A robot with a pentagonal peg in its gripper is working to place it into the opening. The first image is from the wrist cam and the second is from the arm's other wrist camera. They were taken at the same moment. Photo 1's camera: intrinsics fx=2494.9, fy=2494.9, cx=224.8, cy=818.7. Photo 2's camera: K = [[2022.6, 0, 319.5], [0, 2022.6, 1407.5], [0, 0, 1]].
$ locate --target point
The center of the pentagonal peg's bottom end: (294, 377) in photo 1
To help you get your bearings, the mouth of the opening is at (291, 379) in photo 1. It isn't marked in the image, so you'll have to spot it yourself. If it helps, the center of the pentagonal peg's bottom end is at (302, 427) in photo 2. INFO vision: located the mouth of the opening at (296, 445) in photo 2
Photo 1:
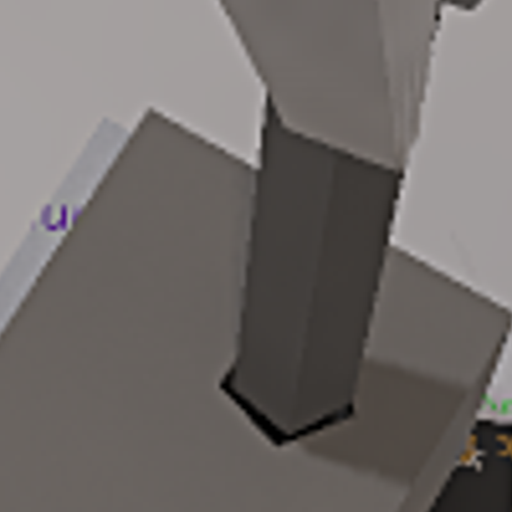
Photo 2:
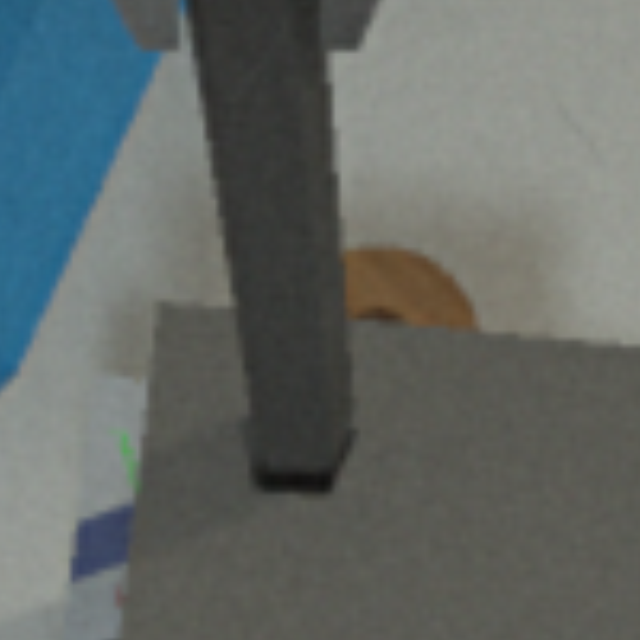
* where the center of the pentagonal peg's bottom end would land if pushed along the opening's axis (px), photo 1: (293, 387)
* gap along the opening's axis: 2.1 mm
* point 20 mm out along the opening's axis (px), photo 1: (310, 269)
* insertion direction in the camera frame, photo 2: [0.01, 0.09, 1.00]
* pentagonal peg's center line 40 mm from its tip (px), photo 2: (263, 102)
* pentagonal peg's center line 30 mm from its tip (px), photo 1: (328, 179)

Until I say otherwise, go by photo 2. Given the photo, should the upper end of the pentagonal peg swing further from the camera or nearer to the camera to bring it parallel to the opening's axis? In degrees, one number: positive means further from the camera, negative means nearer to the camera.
0.7

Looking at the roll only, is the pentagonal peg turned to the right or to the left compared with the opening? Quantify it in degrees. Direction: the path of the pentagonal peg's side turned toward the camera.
right, 6.0 degrees

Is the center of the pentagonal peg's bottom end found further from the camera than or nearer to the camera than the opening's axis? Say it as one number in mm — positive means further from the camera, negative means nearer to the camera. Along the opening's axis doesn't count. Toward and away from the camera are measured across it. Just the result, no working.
0.3

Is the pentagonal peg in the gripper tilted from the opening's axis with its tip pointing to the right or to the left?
right

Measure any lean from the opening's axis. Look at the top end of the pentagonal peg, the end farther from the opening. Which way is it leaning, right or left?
Left
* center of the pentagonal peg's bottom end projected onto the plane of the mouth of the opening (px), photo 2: (303, 441)
